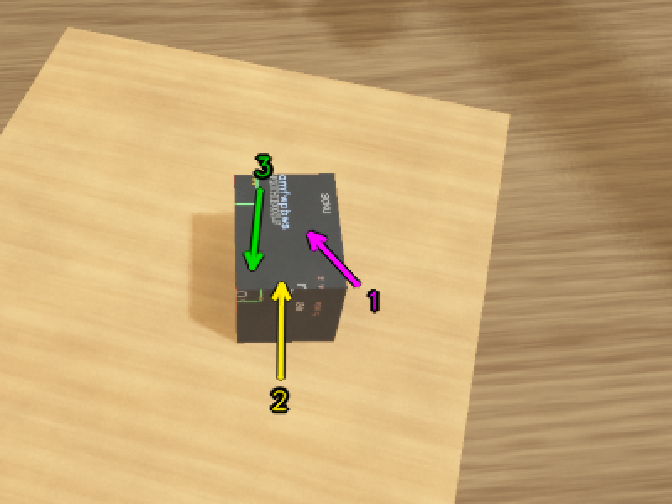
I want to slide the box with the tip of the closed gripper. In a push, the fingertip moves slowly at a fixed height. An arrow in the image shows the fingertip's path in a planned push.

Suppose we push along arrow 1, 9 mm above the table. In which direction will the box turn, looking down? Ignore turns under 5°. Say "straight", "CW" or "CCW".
CCW
